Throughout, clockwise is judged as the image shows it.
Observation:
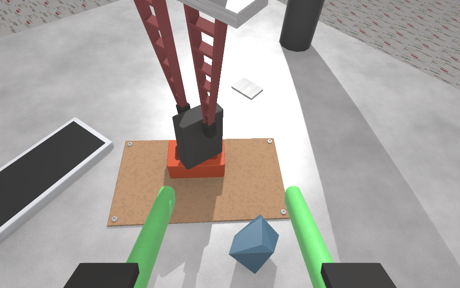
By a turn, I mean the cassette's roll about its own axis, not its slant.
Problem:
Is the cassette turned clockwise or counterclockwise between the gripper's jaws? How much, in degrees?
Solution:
Clockwise, 15°
